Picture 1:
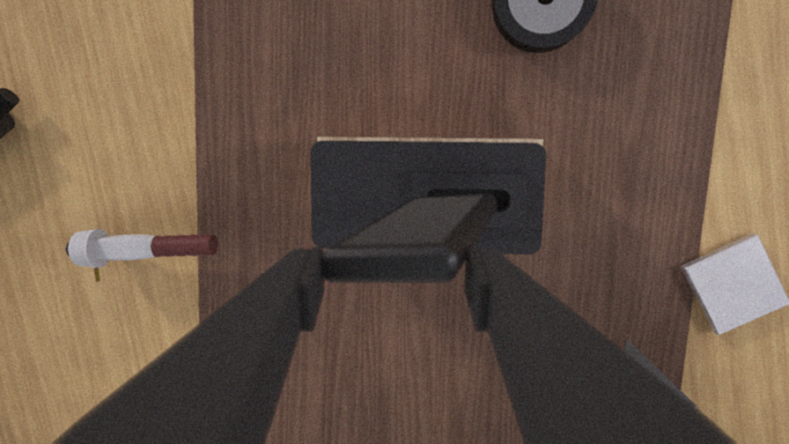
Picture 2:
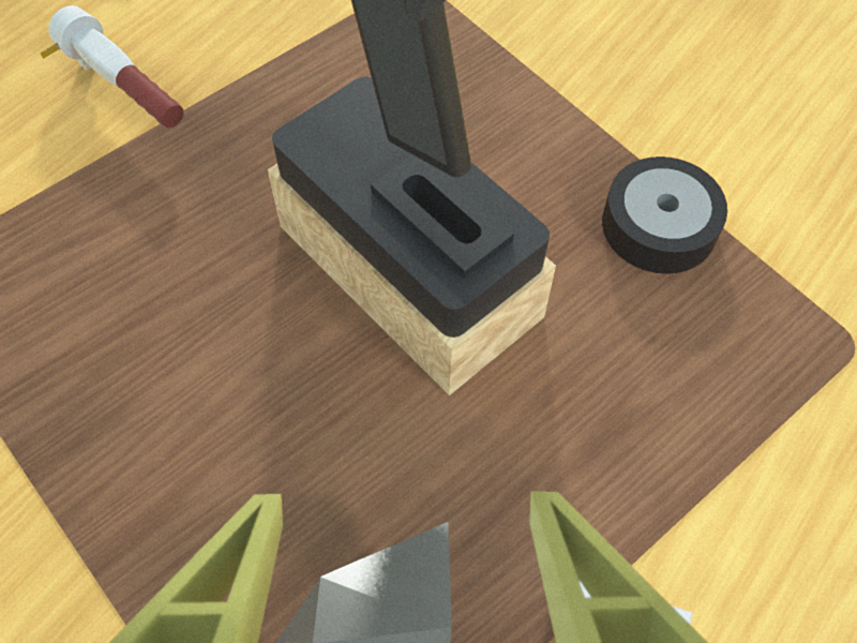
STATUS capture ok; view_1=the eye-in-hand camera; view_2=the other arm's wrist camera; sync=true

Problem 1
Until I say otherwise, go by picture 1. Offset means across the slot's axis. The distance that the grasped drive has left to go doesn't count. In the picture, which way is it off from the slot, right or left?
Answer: left
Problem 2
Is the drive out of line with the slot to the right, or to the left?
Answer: left
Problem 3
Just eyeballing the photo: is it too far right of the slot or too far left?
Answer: It's too far left.
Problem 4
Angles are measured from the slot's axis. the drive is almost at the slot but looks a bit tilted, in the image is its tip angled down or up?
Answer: its tip is angled up.
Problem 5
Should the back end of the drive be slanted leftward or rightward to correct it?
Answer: It should be slanted rightward.
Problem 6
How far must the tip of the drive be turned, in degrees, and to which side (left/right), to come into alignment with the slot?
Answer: 11 degrees, left
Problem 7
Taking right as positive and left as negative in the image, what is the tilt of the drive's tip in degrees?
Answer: 11°
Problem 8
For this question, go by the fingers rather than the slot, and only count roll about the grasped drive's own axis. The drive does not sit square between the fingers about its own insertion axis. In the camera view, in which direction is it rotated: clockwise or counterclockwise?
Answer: Counterclockwise
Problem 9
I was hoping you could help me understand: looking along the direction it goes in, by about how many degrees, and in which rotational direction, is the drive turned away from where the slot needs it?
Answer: 6° counterclockwise
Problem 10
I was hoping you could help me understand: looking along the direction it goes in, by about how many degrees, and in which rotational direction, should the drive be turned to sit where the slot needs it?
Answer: 6° clockwise
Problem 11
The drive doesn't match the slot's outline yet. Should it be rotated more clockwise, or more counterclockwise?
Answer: It should be rotated more clockwise.
